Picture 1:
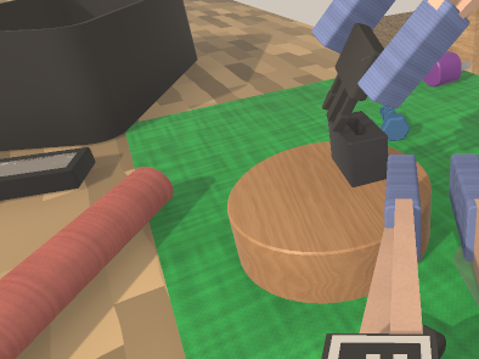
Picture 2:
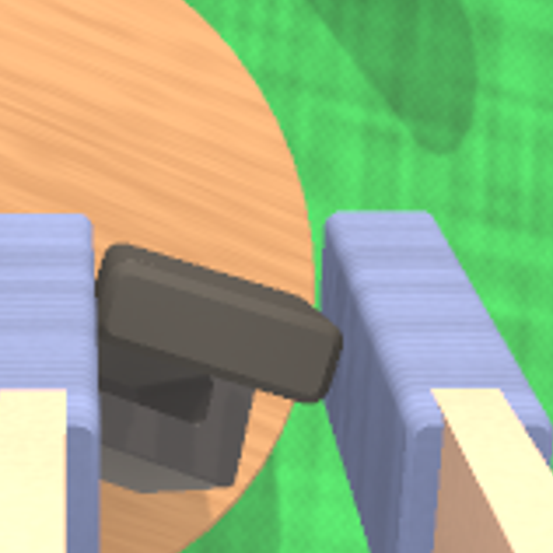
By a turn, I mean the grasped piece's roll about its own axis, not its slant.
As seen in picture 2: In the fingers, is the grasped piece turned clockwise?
yes

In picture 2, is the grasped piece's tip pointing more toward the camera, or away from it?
away

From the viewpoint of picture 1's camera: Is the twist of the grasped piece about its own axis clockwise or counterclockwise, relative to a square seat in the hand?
clockwise

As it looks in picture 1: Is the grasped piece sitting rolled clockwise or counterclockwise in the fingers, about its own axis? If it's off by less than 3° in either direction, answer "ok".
clockwise
